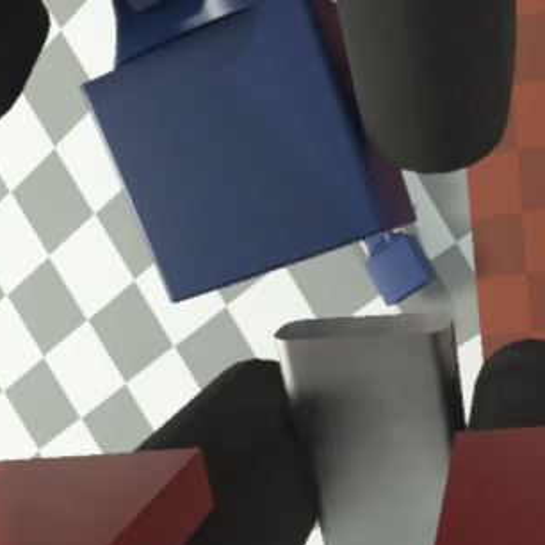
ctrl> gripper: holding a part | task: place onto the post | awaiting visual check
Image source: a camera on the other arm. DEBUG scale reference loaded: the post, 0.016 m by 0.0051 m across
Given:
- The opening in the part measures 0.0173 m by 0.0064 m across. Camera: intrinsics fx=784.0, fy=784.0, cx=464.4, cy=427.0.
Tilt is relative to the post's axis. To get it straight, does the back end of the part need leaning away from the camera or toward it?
Toward the camera
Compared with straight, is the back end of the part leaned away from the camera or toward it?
Away from the camera
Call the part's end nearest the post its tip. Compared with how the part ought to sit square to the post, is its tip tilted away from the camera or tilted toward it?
Toward it
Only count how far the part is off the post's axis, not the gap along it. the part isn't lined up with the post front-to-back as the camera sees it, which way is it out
back, away from the camera
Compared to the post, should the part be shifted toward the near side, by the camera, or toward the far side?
Toward the near side, 10.5 mm.
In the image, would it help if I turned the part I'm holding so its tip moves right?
No
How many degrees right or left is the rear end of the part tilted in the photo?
9° left.
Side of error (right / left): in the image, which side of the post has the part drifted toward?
Left
